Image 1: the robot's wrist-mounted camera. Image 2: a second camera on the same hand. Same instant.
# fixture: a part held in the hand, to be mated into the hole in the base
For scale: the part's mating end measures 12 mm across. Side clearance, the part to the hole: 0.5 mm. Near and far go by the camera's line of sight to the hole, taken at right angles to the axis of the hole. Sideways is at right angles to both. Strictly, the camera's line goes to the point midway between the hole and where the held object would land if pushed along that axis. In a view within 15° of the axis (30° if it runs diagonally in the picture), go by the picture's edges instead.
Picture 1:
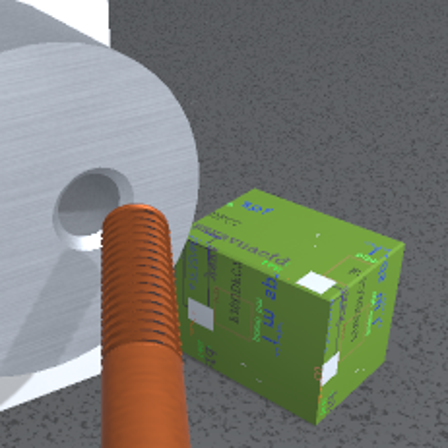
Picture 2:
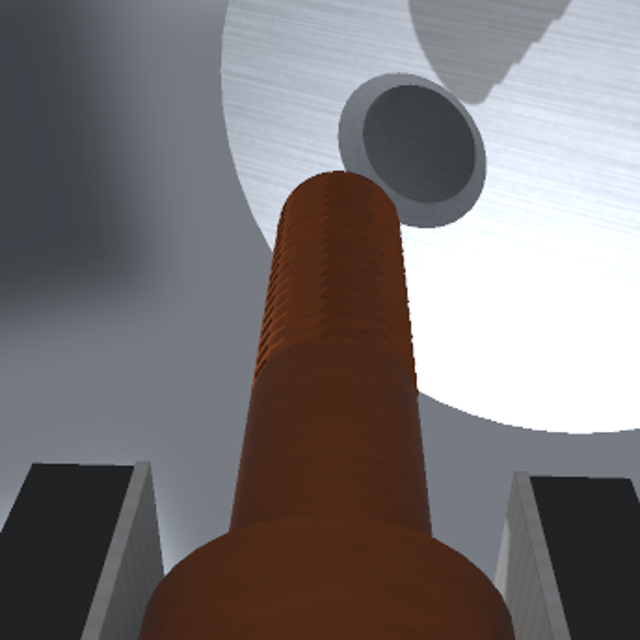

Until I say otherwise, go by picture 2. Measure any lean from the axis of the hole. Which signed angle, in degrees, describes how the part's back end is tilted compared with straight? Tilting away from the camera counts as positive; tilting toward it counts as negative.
-25.6°
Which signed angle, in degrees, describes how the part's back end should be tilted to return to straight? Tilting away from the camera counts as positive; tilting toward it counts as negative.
+25.6°
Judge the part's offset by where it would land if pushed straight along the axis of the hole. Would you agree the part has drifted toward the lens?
No
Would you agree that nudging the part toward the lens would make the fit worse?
No
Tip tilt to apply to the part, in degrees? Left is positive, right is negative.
-15.5°
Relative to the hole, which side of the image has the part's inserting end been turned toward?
Left
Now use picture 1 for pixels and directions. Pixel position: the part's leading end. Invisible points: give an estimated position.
[135, 228]
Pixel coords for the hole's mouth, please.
[94, 209]
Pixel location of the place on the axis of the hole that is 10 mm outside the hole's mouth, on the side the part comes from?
[120, 233]
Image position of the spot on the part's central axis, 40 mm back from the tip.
[144, 418]
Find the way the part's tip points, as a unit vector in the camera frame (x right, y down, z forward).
[0.00, -0.65, 0.76]
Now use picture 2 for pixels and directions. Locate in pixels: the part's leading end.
[338, 227]
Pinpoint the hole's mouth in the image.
[409, 154]
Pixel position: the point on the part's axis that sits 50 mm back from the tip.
[328, 607]
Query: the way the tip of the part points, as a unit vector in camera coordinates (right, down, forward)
[0.01, -0.59, 0.80]
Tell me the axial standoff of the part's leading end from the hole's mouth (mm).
13 mm
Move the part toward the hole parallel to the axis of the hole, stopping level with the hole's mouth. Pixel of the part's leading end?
[396, 168]
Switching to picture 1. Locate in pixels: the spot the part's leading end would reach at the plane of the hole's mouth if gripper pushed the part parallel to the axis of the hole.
[101, 199]
